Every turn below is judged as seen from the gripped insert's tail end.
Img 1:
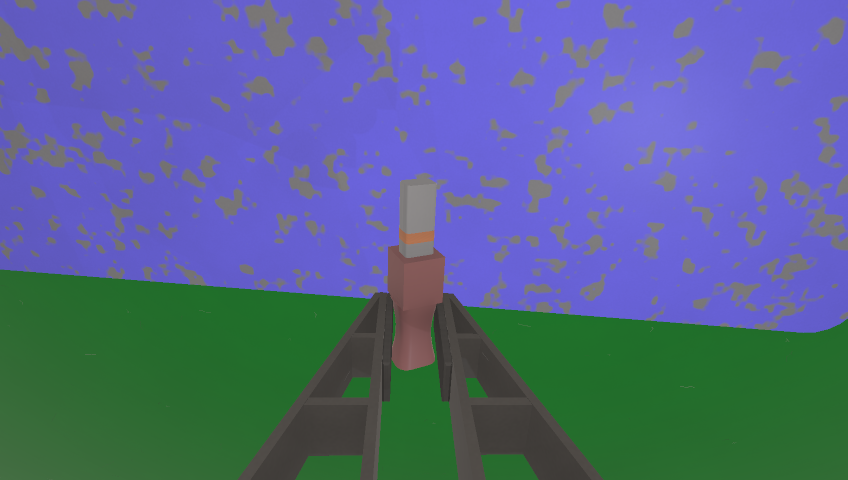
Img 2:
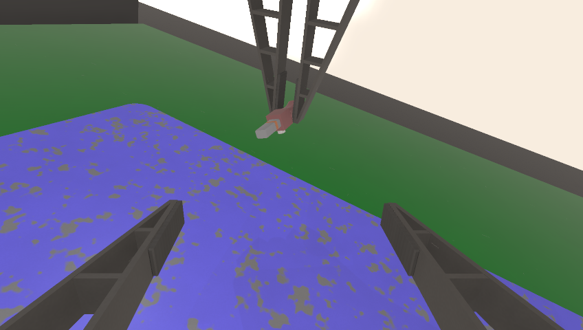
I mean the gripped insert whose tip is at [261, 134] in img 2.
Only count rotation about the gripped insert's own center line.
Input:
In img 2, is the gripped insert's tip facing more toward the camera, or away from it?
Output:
toward
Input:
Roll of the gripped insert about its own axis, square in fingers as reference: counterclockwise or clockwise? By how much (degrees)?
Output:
clockwise, 23°
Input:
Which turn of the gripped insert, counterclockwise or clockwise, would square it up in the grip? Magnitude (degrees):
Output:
counterclockwise, 23°
